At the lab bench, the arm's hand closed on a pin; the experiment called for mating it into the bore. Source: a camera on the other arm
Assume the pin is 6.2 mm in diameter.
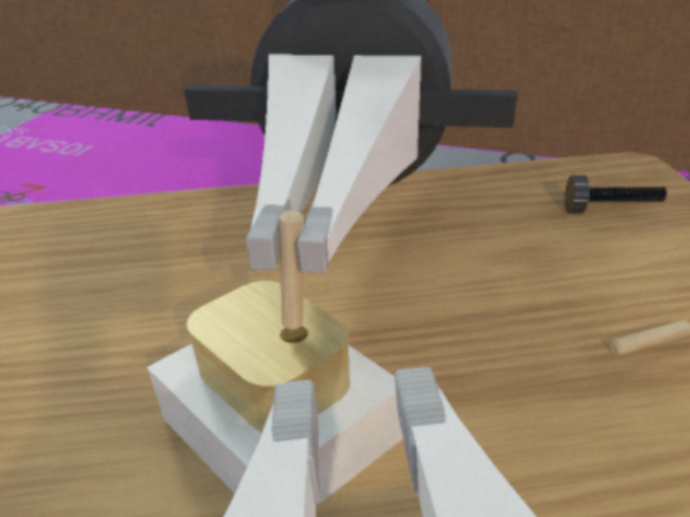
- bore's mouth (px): (294, 333)
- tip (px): (292, 325)
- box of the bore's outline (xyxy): [279, 324, 308, 343]
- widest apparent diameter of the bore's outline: 29 px
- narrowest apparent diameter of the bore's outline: 18 px
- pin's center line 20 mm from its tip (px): (291, 262)
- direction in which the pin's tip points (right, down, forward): [-0.05, 0.83, 0.55]
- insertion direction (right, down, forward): [0.02, 0.78, 0.63]
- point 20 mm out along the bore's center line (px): (287, 276)
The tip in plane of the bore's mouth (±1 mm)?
no
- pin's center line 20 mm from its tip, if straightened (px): (285, 265)
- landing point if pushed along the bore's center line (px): (293, 335)
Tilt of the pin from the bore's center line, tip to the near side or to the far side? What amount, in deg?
5° to the near side
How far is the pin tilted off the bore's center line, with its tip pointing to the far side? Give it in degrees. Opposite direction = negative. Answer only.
-5
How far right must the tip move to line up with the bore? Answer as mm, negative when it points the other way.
0.2
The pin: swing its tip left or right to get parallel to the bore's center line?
right
